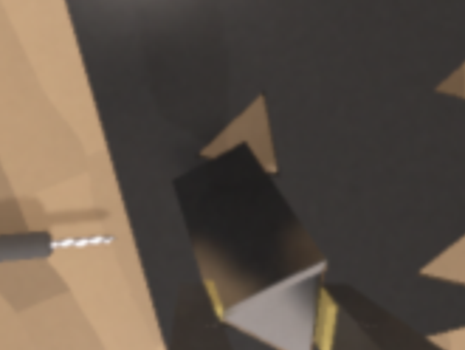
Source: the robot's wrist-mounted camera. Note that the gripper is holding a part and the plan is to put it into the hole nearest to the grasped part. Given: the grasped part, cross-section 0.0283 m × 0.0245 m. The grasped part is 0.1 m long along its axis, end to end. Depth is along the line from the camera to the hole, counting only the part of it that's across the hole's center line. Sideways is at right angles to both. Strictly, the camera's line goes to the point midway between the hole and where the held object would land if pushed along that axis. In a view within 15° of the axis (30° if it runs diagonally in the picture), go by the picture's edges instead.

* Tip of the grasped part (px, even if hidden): (217, 179)
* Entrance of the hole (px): (246, 142)
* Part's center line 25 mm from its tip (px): (230, 204)
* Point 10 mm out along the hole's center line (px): (252, 151)
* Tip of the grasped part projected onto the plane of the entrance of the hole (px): (213, 168)
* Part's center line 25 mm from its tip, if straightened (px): (230, 204)
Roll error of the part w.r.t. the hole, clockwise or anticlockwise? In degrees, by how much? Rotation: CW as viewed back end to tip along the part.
Clockwise, 16°
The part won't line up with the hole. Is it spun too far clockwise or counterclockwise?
It's spun 16° too far clockwise.
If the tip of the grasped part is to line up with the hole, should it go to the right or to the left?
Right
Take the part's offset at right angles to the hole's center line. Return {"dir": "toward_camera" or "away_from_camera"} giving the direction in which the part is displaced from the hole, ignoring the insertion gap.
{"dir": "away_from_camera"}
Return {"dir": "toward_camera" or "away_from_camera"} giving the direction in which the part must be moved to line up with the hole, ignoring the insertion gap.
{"dir": "toward_camera"}
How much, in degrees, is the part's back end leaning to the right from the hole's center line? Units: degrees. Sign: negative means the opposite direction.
0
